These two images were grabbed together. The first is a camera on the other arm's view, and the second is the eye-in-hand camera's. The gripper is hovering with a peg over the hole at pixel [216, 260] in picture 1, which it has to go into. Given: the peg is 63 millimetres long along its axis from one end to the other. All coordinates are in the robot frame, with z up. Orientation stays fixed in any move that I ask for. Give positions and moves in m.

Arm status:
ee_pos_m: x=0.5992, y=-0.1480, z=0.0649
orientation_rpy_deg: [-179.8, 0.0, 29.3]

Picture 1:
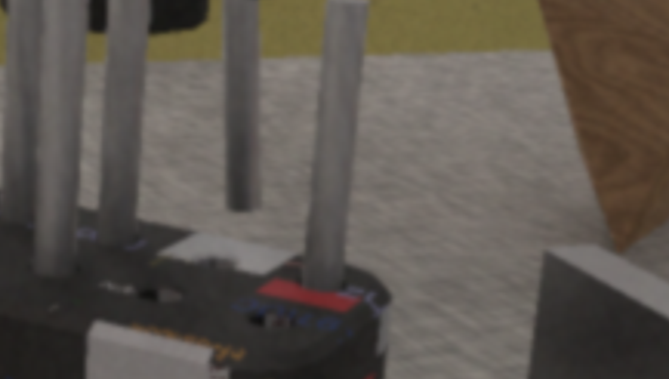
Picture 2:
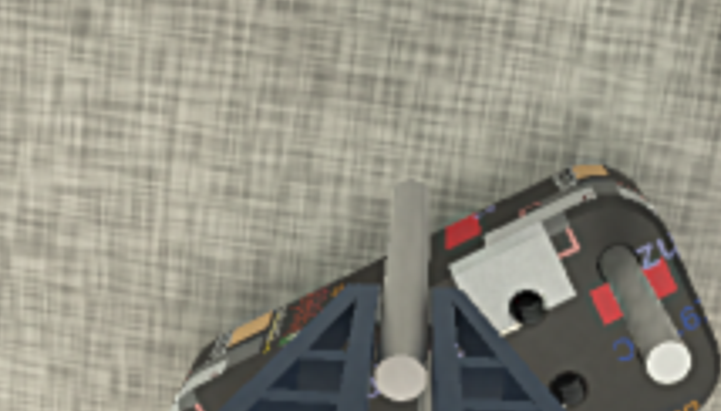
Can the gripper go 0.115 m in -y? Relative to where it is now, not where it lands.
x=0.0000, y=-0.1150, z=0.0000
